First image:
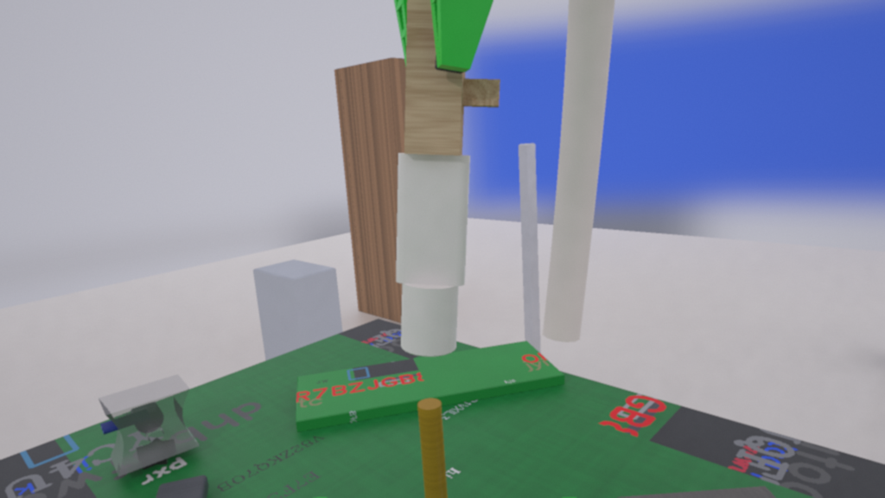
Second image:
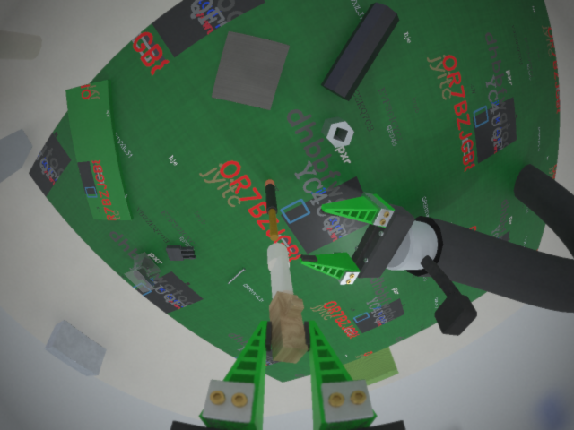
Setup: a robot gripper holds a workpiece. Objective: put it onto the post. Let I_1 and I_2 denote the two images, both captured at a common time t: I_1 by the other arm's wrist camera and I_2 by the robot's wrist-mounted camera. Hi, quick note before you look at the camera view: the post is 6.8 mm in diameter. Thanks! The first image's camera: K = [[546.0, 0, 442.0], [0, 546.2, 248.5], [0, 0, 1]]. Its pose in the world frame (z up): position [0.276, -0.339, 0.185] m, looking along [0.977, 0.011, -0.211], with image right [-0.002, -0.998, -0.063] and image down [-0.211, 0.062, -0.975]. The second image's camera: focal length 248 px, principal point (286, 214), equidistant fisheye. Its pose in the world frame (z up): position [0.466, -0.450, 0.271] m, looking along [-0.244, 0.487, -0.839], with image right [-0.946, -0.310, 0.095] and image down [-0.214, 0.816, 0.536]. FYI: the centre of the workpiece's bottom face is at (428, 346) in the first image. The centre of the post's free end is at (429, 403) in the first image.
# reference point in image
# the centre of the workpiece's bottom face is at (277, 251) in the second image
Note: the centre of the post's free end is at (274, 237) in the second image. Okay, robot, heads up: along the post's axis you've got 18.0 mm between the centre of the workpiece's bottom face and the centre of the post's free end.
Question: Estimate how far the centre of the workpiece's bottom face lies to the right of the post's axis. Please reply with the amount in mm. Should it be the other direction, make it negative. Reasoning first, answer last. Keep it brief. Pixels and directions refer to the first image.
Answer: Leading end at (428, 346), post at (429, 403)
Gap along the axis ≈ 18.0 mm
Pushed straight on, it lands at (432, 405)
Its miss has a component of 3.4 px to the right
Scale that way ≈ 3.47 px/mm
Offset = 3.4 / 3.47 = 1.0 mm
Answer: 1.0

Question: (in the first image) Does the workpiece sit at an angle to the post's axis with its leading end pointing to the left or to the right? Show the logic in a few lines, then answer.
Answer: Leading end at (428, 346)
50 mm back along its center line: (434, 166)
If it were straight, that would be at (415, 167)
The difference has a component of 18.6 px to the right
At about 3.8 px/mm, that's 18.6 / 3.8 = 4.9 mm
Its rear end leans asin(4.9 / 50) = 6° that way, so its leading end points to the left
Answer: Left

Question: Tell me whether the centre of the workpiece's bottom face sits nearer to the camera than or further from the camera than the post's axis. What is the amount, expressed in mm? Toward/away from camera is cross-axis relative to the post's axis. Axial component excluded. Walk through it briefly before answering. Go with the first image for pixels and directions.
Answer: The first image: leading end at (428, 346), post at (429, 403)
The second image: leading end at (277, 251), post at (274, 237)
Let g be the gap along the axis, d the offset away from the first image's camera, and s the offset to the right in the first image
s ≈ 1.0 mm
In the first image it looks 15.4 mm out along the axis: 0.88 g + 0.47 d = 15.4
In the second image it looks 1.2 mm across the axis (right is positive): -0.95 d + 0.3 s = 1.2
Solving: g = 18.0 mm, d = -0.9 mm
Answer: Nearer, 0.9 mm
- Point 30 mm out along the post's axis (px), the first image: (422, 305)
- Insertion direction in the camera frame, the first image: [0.06, 0.98, 0.21]
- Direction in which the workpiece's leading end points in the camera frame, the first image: [-0.03, 0.98, 0.18]
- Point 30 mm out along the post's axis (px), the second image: (276, 262)
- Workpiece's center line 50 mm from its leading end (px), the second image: (282, 297)
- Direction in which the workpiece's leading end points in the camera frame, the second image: [-0.10, -0.45, 0.89]
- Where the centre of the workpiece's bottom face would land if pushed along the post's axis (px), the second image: (275, 237)

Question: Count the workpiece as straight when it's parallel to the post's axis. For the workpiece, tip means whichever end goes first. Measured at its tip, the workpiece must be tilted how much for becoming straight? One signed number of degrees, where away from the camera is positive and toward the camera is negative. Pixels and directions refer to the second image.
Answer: -6°

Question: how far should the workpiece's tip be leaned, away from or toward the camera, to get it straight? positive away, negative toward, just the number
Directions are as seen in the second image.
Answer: -6°
